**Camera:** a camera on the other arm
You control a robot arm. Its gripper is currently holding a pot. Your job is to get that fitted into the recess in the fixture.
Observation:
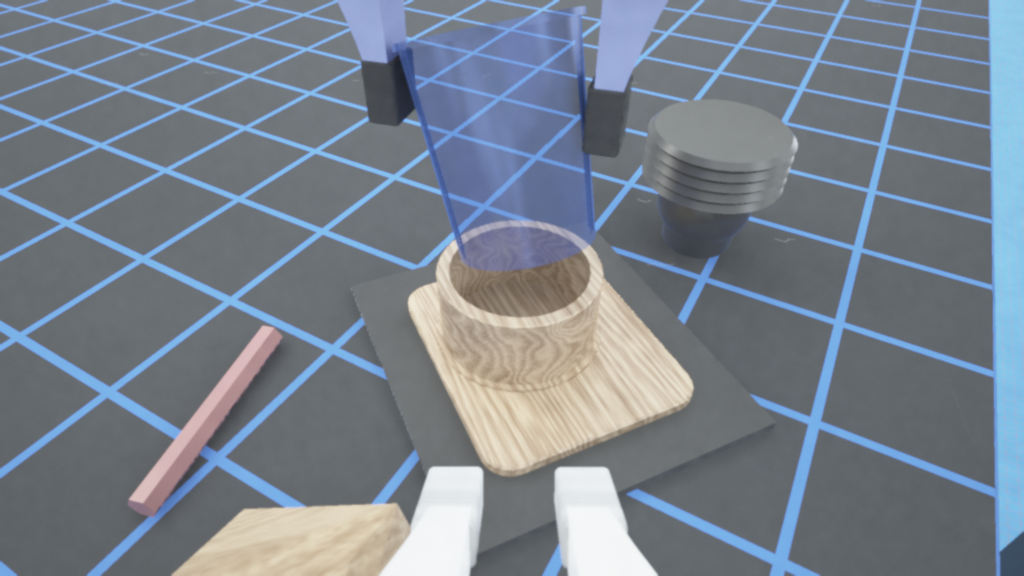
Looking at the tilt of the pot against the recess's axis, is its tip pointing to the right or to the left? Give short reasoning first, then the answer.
Tip at (527, 244)
50 mm back along its center line: (498, 85)
If it were straight, that would be at (531, 97)
The difference has a component of 34.1 px to the left
At about 3.54 px/mm, that's 34.1 / 3.54 = 9.6 mm
Its back end leans asin(9.6 / 50) = 11° that way, so its tip points to the right
Answer: right

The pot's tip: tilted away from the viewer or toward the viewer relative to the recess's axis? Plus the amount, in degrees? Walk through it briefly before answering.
If it were straight, the pot would be seen about 53° from end-on
It's seen about 72° from end-on
Its back end leans 72 - 53 = 19° away from the viewer, so its tip points toward the viewer
Answer: 19° toward

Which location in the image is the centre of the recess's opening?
(519, 268)

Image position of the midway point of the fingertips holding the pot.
(494, 128)

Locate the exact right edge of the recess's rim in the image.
(590, 269)

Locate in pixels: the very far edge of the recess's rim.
(520, 226)

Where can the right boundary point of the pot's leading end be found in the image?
(595, 232)

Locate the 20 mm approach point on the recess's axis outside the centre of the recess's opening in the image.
(520, 219)

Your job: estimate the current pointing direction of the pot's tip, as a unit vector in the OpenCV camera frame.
[0.18, 0.90, 0.39]

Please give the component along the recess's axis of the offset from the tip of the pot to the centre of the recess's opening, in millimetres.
10.8

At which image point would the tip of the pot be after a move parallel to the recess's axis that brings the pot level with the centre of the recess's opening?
(527, 269)
